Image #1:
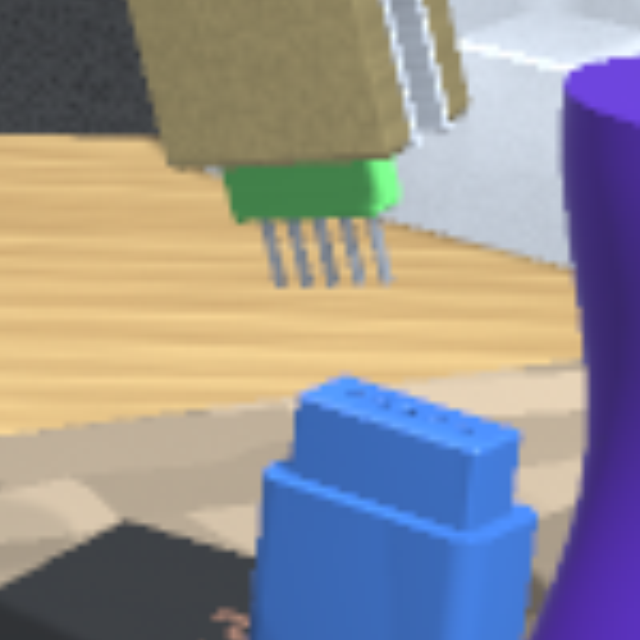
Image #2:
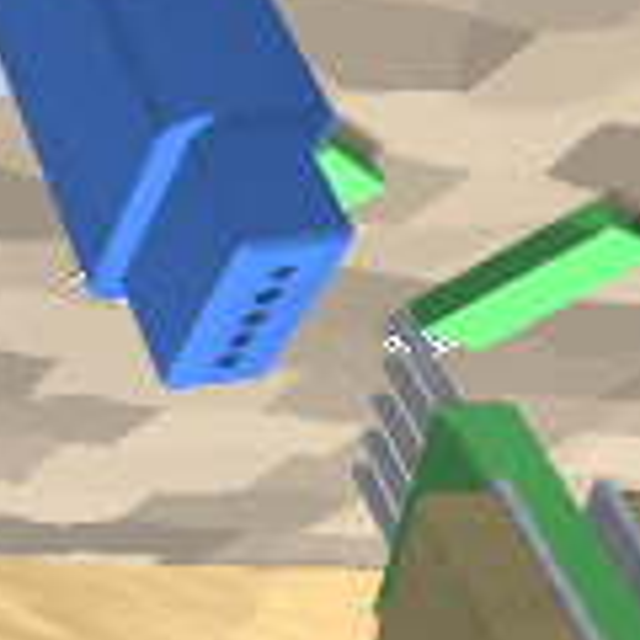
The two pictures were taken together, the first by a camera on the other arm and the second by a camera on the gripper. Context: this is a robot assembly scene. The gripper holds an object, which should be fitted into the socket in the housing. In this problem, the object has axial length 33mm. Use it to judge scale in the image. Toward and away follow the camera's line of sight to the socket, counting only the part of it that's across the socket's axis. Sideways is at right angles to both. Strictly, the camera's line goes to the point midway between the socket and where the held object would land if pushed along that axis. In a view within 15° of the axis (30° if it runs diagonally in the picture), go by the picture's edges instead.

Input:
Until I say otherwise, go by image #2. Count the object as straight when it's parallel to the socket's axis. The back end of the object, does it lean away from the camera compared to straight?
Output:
No
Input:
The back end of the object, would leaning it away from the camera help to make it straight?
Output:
Yes
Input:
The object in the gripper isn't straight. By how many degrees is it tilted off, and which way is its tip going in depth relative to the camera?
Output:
18°, tip away from the camera
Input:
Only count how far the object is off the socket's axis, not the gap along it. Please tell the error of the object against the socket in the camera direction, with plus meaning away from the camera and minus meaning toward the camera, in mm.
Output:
-7.1 mm
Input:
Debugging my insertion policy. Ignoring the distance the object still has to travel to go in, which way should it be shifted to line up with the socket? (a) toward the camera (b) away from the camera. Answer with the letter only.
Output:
b
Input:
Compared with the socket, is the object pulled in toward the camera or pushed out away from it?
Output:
Pulled in
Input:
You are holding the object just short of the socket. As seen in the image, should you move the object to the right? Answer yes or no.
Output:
No
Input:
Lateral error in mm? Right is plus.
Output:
4.0 mm
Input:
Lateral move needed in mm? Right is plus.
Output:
-4.0 mm
